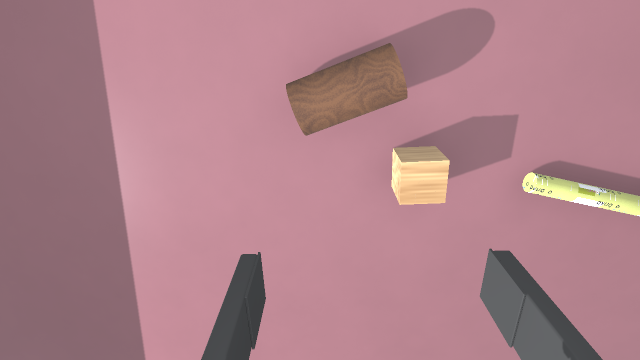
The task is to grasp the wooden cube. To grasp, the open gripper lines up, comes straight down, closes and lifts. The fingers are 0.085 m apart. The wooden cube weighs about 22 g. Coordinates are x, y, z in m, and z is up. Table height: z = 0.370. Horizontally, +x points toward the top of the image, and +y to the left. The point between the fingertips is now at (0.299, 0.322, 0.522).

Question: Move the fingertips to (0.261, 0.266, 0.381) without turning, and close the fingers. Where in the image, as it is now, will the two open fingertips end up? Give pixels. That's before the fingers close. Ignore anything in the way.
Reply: (363, 201) and (469, 199)

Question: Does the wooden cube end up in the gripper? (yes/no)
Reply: yes
